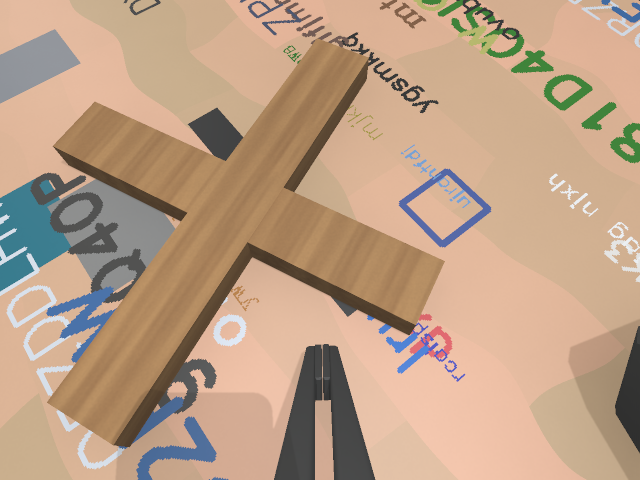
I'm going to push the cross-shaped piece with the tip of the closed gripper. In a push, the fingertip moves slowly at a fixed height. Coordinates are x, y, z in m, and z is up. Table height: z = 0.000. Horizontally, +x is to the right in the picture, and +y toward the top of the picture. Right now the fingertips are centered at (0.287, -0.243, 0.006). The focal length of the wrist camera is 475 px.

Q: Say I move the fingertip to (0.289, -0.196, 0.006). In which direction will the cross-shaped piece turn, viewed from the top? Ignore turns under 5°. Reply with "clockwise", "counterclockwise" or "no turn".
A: counterclockwise

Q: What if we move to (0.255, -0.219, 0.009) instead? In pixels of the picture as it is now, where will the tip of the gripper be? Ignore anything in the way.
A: (218, 276)

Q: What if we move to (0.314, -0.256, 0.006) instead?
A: (419, 403)
